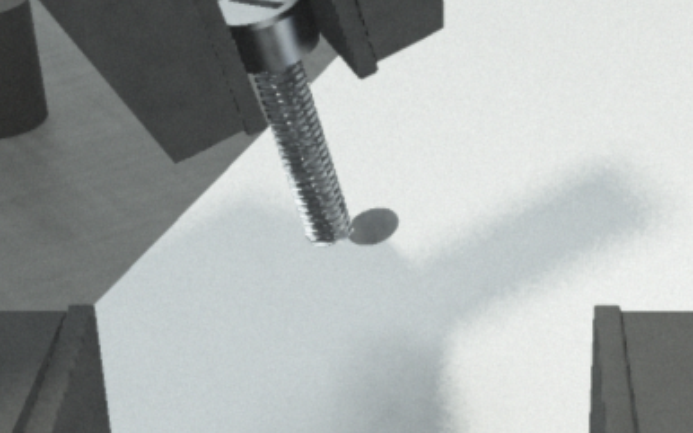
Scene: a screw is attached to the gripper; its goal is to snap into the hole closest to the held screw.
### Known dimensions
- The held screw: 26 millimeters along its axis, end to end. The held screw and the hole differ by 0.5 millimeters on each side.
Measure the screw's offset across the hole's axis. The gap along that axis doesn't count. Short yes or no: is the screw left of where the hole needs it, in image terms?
Yes
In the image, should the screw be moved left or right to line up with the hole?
Right
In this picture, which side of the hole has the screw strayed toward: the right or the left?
It has strayed toward the left.
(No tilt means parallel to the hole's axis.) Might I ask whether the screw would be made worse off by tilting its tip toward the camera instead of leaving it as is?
Yes
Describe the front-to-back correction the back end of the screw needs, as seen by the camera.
Leaning toward the camera
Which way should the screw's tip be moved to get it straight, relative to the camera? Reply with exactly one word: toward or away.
away
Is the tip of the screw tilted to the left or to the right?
The tip is tilted to the left.
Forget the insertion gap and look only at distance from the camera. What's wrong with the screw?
Too close to the camera.
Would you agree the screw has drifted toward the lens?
Yes
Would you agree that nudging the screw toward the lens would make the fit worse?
Yes
